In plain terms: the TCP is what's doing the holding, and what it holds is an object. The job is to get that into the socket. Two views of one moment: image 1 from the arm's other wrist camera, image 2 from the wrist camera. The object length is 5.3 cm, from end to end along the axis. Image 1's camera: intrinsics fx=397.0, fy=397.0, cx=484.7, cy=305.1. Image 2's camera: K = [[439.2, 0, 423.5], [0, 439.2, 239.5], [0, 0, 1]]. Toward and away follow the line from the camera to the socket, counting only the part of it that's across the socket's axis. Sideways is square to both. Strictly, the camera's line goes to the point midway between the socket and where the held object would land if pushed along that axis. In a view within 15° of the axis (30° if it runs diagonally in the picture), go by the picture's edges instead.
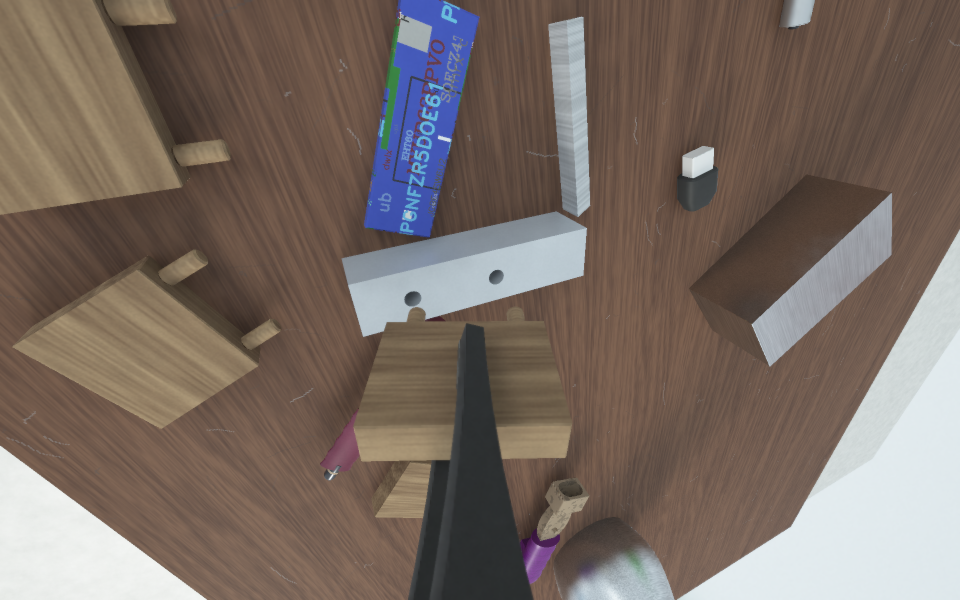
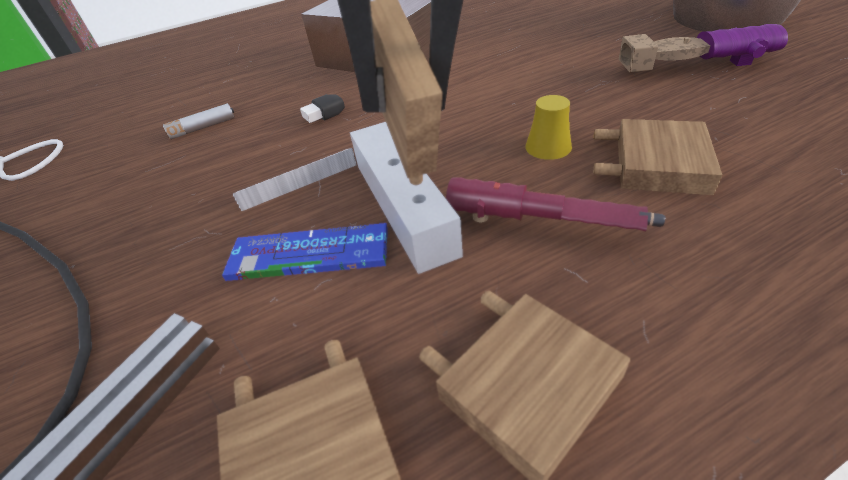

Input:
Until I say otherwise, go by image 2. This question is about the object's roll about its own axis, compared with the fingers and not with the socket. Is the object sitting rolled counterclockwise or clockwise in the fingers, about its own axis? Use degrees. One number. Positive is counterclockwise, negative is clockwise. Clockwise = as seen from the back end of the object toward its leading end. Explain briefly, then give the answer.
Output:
Across its leading end, its midline runs from x=397, y=151 to x=410, y=148
Square in the fingers, that would run from x=397, y=150 to x=410, y=150
So it's rolled about 16° counterclockwise
Answer: 16

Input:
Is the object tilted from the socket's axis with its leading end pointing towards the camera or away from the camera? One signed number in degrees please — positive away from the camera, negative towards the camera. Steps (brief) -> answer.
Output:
If it were straight, the object would be seen about 58° from end-on
It's seen about 38° from end-on
Its back end leans 58 - 38 = 20° towards the camera, so its leading end points away from the camera
Answer: 20

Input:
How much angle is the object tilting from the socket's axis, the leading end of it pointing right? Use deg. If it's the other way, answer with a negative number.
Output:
-5

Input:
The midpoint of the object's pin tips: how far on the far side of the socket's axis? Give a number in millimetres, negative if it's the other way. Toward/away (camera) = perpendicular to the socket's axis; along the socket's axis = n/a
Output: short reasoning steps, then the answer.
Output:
Image 2: leading end at x=404, y=150, socket at x=405, y=179
Image 1: leading end at x=466, y=313, socket at x=456, y=287
Let g be the gap along the axis, d the offset away from image 2's camera, and s the offset to the right in image 2
s ≈ 1.4 mm
In image 2 it looks 12.1 mm out along the axis: 0.81 g + 0.58 d = 12.1
In image 1 it looks -2.2 mm across the axis (right is positive): 0.76 d - 0.65 s = -2.2
Solving: g = 16.2 mm, d = -1.7 mm
Answer: -1.7

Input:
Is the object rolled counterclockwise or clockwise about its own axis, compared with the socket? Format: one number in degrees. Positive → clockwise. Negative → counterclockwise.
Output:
5

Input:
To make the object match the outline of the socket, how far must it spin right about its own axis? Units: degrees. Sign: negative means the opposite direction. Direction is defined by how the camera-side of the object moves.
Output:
5

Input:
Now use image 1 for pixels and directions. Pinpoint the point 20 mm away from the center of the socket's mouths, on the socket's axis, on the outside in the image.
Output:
x=476, y=315

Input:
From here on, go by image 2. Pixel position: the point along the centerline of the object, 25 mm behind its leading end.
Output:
x=402, y=107

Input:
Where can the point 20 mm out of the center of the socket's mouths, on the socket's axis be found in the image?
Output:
x=399, y=140

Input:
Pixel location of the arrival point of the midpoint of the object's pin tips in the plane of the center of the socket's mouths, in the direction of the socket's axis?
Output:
x=409, y=181

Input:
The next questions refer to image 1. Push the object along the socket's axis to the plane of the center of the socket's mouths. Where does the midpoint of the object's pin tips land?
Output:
x=451, y=291
